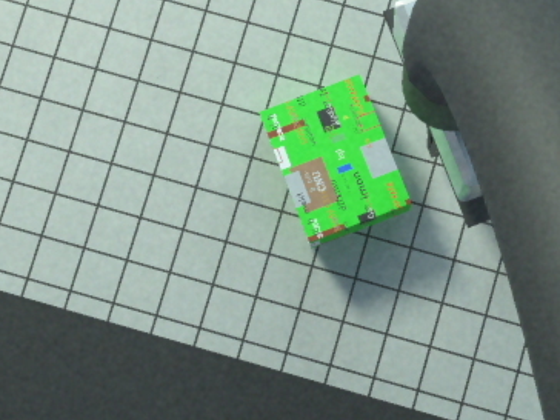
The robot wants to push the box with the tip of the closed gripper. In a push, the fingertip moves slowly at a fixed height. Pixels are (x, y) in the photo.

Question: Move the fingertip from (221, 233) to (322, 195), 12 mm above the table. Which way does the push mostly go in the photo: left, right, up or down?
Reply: right

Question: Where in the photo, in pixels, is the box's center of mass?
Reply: (335, 161)

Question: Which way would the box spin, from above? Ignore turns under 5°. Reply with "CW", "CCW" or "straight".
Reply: CCW
